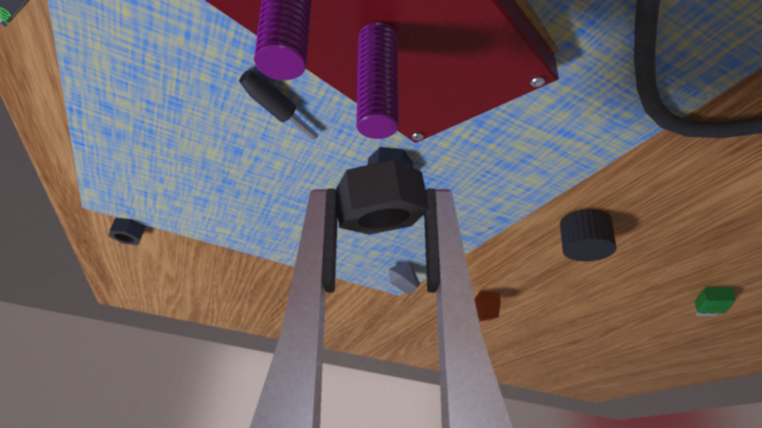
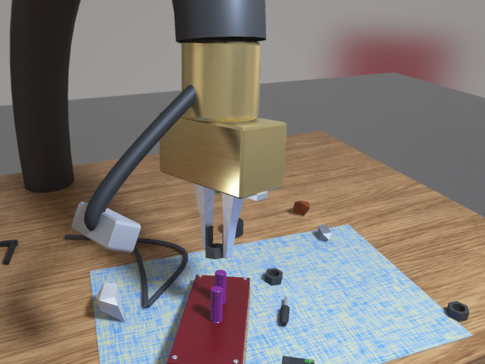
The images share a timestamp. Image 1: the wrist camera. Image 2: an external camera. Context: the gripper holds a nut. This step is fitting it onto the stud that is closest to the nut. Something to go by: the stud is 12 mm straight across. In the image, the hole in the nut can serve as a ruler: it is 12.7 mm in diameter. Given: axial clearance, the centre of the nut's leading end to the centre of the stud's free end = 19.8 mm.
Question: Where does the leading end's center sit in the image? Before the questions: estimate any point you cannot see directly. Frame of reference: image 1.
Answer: (377, 180)
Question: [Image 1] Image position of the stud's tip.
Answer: (377, 128)
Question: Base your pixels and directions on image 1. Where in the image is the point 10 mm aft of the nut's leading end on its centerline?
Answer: (383, 218)
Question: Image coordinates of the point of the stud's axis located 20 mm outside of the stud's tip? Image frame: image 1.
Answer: (377, 193)
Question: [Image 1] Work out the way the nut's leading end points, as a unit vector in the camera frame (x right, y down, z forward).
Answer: [-0.15, -0.92, 0.36]
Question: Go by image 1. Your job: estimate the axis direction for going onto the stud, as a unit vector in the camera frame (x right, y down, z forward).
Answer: [0.00, -0.91, 0.41]
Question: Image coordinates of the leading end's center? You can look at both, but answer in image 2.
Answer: (216, 256)
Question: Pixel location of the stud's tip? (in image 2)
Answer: (220, 272)
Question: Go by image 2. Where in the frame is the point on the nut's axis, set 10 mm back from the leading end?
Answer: (215, 246)
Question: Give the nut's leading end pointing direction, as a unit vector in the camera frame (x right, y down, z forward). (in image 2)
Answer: [0.04, 0.99, 0.14]
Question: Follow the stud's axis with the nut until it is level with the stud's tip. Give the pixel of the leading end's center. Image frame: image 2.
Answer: (215, 274)
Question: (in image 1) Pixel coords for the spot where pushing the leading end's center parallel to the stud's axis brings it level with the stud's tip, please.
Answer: (377, 114)
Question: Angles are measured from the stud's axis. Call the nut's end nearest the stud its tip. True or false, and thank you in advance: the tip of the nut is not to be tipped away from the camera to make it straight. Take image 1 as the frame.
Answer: False
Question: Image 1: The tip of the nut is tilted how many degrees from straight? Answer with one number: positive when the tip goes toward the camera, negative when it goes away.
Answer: +3°
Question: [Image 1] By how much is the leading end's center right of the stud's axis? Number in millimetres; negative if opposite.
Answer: 0
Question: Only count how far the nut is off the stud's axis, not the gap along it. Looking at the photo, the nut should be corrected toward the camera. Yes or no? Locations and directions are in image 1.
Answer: No
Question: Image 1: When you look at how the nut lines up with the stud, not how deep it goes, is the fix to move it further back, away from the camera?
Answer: Yes
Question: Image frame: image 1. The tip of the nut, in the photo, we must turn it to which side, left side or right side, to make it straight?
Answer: right
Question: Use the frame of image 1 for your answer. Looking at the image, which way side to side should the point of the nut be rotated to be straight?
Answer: Right
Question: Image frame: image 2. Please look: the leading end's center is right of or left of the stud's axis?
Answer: left
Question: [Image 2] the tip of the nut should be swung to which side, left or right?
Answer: left
